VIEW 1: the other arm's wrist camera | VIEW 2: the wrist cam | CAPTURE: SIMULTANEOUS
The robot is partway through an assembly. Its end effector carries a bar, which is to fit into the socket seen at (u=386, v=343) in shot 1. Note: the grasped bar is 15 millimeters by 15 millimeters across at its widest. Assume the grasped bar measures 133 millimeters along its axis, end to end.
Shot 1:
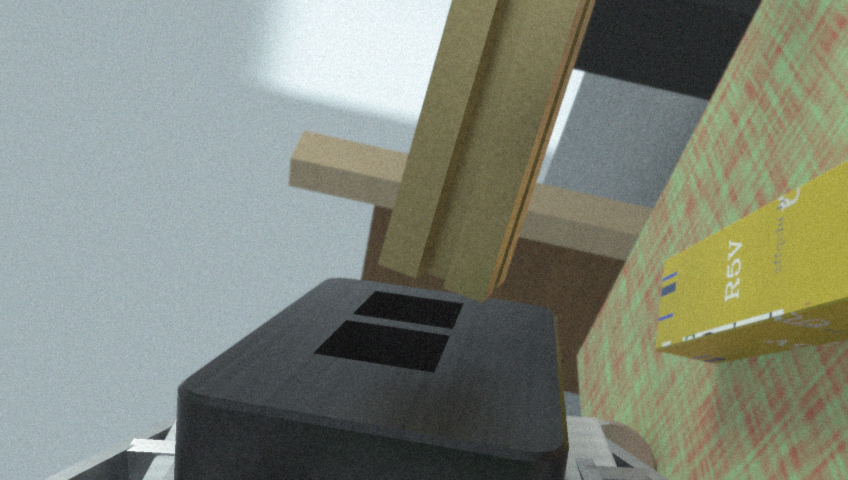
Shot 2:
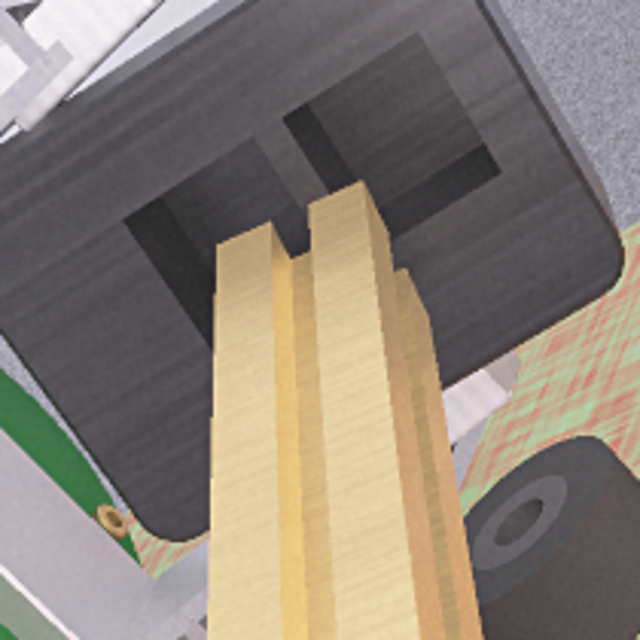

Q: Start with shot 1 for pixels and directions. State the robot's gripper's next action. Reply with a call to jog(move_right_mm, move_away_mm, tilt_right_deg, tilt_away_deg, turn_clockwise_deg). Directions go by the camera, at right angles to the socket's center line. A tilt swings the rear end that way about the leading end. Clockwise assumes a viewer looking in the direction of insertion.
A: jog(-7.0, -6.5, -10, 3, -8)
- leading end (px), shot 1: x=444, y=272
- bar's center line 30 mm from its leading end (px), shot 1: x=508, y=62
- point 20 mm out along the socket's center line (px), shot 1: x=400, y=196
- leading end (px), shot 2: x=324, y=281
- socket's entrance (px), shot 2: x=232, y=246
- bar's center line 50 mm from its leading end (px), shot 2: x=345, y=553
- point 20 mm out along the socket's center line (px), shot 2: x=212, y=299
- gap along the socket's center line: 9 mm
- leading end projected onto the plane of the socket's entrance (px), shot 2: x=329, y=258
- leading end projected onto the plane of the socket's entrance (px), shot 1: x=437, y=334
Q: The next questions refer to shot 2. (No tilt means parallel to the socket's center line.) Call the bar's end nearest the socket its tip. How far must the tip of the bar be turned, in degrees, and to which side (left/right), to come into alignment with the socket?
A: 4 degrees, right
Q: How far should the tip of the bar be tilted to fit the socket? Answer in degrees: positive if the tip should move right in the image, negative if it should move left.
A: +4°
